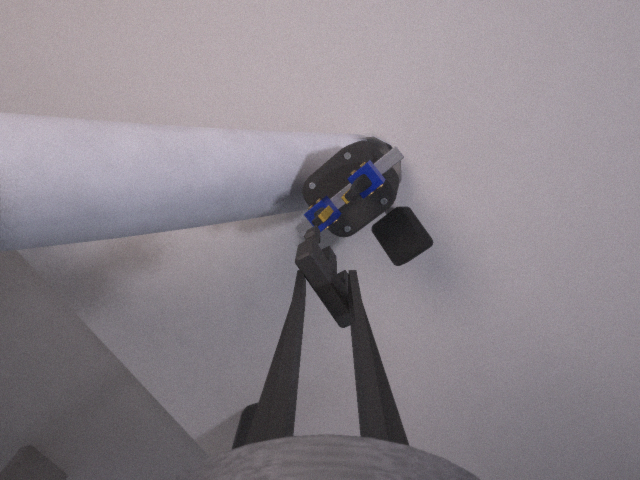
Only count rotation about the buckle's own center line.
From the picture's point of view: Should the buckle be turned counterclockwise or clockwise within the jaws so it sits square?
Clockwise
